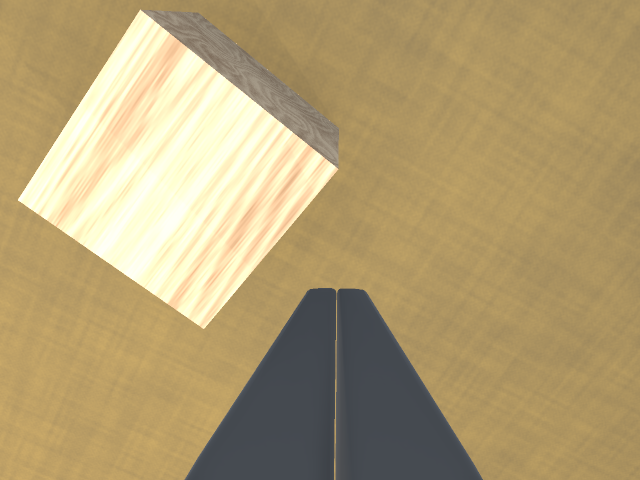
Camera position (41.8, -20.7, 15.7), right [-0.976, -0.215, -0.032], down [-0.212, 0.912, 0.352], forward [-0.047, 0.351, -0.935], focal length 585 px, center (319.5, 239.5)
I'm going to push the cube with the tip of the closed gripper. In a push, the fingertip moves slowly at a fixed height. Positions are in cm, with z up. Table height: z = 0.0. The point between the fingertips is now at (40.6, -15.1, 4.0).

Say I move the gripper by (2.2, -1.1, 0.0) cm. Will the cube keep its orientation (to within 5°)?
Yes

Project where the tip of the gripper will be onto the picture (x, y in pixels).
(248, 230)

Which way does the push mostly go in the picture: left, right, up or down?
left

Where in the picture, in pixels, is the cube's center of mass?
(200, 159)
